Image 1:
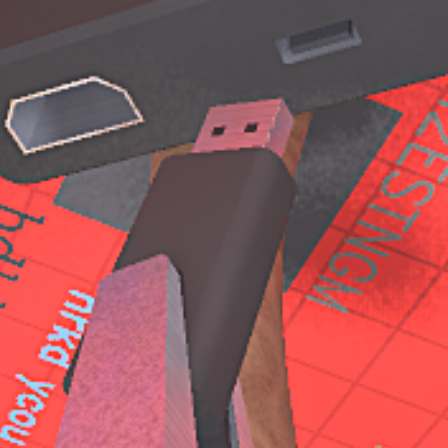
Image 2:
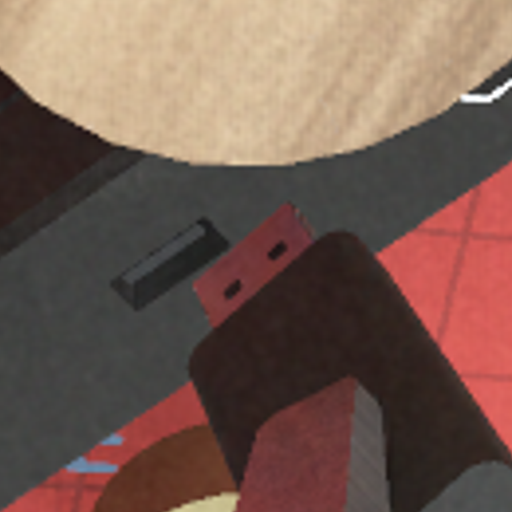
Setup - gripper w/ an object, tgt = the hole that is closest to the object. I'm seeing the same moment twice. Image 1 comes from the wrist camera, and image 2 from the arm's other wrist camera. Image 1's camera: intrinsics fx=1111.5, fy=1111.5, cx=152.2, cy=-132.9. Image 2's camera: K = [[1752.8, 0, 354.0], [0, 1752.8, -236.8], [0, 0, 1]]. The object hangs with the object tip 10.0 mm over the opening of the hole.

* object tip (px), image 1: x=252, y=113
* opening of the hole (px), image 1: x=317, y=42
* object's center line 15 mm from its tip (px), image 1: x=221, y=191
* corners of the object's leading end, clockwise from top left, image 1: x=210, y=105, x=283, y=97, x=295, y=120, x=222, y=128
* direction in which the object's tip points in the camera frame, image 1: [0.34, -0.53, 0.78]
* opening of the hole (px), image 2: x=170, y=264
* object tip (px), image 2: x=253, y=256
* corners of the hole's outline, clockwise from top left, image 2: x=107, y=283, x=204, y=216, x=232, y=246, x=136, y=312
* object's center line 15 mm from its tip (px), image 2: x=298, y=338
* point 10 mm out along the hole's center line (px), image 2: x=175, y=328
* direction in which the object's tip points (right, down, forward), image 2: [-0.31, -0.22, 0.92]
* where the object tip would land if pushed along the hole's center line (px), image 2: x=244, y=195
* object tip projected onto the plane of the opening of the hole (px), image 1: x=257, y=68

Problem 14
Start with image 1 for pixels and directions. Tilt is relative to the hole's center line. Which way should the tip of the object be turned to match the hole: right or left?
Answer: Left

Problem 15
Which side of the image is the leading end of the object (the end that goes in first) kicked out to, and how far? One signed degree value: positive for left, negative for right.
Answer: -11.0°

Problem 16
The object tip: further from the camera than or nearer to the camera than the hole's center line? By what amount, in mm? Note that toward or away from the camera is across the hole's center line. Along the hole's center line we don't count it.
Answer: further, 6.2 mm

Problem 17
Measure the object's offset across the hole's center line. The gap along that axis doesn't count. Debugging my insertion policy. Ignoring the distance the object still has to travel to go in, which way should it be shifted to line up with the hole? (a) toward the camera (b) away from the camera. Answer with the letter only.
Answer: a

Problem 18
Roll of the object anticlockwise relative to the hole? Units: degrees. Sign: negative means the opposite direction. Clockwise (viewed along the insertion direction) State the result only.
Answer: 0.0

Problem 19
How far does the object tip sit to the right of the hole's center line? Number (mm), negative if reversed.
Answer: -8.7

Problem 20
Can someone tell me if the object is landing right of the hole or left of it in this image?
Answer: It's landing left of it.

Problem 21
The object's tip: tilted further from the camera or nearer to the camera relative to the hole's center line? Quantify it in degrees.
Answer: nearer, 4.9 degrees

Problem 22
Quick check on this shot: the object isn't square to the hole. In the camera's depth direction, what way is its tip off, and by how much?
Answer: Toward the camera, 4.9°

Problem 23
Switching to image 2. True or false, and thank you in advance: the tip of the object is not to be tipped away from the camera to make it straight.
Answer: True
